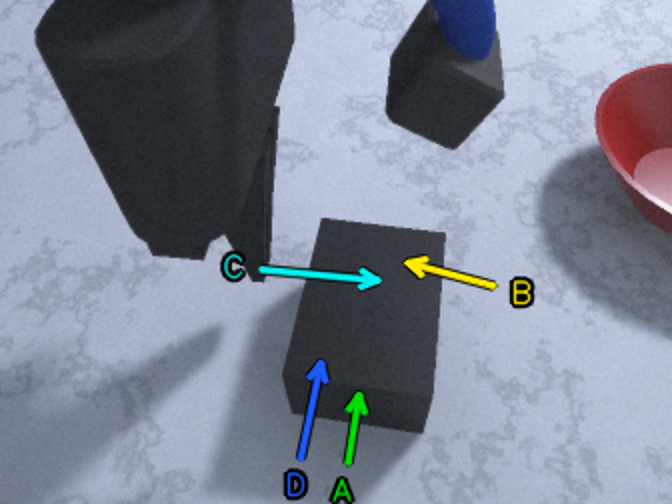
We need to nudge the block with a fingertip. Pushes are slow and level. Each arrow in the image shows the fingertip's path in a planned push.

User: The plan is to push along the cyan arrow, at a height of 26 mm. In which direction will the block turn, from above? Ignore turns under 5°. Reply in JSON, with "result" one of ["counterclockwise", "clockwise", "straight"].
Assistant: {"result": "clockwise"}
